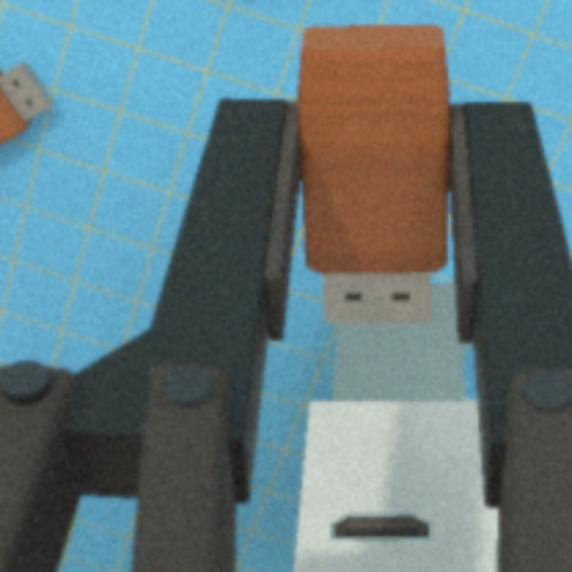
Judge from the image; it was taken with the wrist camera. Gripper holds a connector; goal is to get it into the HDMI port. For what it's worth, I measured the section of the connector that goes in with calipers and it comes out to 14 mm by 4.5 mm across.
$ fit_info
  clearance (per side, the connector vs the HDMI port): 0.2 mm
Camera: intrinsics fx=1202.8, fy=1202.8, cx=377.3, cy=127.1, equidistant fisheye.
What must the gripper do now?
It's lined up and straight, so push it straight in.
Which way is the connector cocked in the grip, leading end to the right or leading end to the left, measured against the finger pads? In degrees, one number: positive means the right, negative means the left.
1.3
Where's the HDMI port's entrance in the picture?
(381, 527)
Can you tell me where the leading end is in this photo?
(377, 314)
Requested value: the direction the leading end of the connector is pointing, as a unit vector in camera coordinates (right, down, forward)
[0.01, 0.91, 0.42]
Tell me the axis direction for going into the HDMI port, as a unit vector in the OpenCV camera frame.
[0.01, 0.91, 0.42]
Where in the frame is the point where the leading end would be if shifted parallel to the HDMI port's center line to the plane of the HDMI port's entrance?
(380, 527)
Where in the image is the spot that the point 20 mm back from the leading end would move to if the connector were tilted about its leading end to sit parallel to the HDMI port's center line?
(375, 181)
